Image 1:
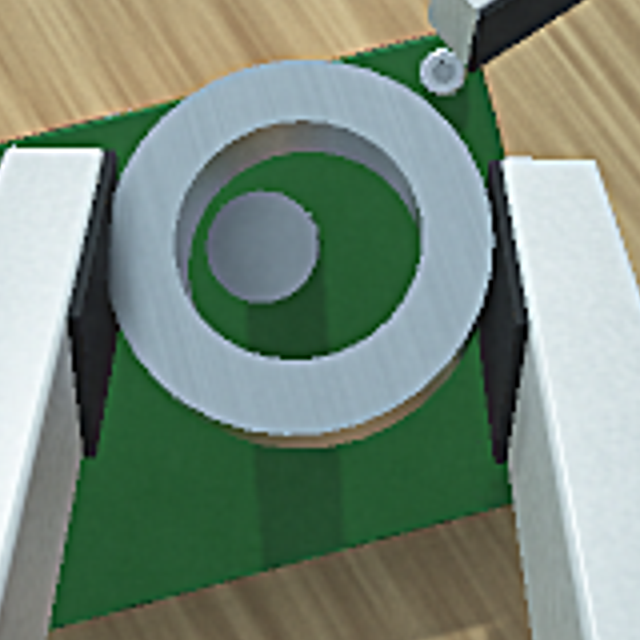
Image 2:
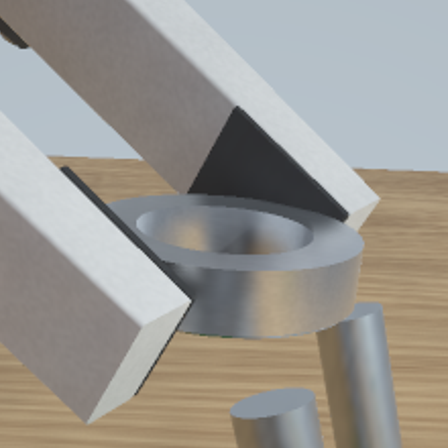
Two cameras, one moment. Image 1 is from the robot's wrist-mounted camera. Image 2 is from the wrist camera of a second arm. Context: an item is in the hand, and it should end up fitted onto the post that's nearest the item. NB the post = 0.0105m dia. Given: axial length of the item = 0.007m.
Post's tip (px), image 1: (262, 246)
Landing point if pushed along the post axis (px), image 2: (245, 415)
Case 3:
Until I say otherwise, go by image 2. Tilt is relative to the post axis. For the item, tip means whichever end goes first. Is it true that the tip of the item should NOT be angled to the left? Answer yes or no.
yes
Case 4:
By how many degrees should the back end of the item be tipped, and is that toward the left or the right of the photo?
16°, toward the left.
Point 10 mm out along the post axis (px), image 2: (255, 321)
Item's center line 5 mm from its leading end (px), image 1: (300, 243)
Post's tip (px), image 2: (271, 402)
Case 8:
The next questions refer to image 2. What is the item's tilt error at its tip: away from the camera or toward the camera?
The tip is off by 7° away from the camera.
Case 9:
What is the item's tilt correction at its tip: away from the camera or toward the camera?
The tip needs 7° toward the camera.
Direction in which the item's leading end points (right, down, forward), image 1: [0.04, 0.41, 0.91]
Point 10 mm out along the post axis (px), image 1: (256, 247)
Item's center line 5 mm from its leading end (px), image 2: (223, 246)
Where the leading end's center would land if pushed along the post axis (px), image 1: (308, 257)
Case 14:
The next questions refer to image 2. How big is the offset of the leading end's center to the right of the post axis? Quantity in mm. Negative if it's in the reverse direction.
-3.4
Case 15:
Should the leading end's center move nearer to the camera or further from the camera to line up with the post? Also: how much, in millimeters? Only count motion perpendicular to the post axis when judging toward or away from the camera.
2.9 mm further
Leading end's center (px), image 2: (219, 291)
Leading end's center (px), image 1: (305, 260)
